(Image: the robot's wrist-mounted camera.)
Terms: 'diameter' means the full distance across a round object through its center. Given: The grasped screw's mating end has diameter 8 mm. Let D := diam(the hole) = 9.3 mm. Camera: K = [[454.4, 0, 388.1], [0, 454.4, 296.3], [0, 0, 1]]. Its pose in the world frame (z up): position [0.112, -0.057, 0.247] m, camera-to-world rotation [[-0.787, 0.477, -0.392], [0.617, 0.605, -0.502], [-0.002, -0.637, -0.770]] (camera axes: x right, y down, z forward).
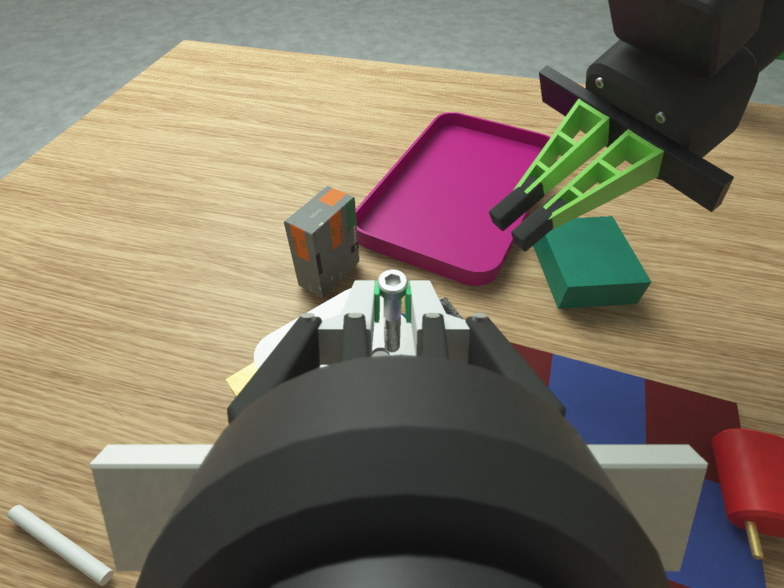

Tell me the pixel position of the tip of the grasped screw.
(392, 345)
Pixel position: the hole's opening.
(380, 355)
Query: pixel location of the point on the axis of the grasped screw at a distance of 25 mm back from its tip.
(392, 316)
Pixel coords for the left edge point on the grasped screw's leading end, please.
(384, 346)
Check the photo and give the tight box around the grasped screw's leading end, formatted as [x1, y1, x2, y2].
[384, 339, 399, 352]
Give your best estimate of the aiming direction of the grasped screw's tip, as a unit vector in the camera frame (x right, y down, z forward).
[0.00, 0.61, 0.79]
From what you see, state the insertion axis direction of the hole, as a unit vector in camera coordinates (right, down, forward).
[0.00, 0.64, 0.77]
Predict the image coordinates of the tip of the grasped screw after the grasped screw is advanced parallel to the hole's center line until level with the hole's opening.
(391, 353)
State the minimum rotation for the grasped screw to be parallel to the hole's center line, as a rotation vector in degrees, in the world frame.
[2, -1, 0]
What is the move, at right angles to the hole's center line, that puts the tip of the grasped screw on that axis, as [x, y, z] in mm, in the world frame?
[5.2, -2.6, 0.0]
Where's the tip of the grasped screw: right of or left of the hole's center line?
right
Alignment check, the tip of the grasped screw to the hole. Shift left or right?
left
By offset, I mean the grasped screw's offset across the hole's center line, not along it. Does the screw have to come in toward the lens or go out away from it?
in
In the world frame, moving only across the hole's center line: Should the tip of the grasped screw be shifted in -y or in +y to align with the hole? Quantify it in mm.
2.6 mm -y
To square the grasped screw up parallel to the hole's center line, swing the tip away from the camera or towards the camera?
towards
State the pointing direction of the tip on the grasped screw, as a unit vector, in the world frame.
[-0.02, -0.03, -1.00]
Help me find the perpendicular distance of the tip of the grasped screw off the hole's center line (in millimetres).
5.8
